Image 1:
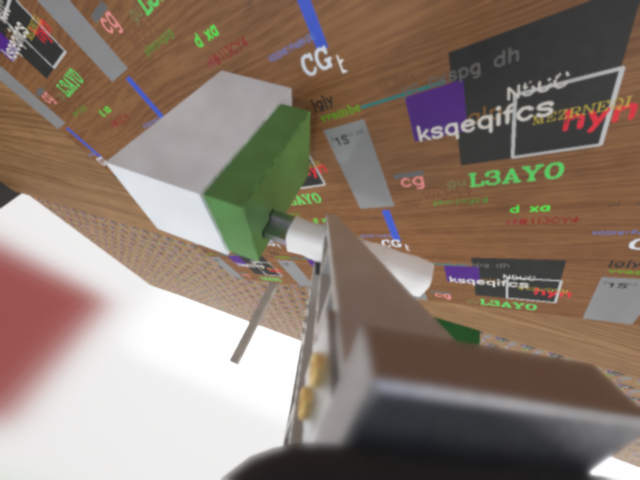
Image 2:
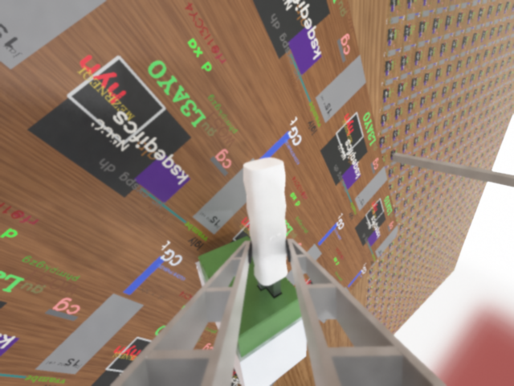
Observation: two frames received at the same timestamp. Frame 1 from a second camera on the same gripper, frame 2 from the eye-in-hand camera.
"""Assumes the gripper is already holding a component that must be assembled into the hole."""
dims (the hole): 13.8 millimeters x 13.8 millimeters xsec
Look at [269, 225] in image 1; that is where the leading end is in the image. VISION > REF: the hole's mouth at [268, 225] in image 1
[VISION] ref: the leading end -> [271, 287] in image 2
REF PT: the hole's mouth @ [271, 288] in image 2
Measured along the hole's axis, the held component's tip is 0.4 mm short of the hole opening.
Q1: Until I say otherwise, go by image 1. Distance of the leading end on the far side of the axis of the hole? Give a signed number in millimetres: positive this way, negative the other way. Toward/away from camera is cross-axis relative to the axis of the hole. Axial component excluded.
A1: -0.1
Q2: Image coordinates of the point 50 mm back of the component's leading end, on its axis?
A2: [357, 256]
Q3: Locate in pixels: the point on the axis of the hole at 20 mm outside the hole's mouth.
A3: [302, 237]
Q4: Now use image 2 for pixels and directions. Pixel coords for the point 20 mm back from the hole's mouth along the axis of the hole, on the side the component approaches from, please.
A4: [270, 265]
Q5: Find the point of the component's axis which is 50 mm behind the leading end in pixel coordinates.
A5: [267, 224]
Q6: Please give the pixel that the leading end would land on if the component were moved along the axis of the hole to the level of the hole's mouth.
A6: [271, 288]
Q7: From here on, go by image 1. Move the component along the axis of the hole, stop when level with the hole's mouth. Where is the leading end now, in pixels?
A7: [268, 225]
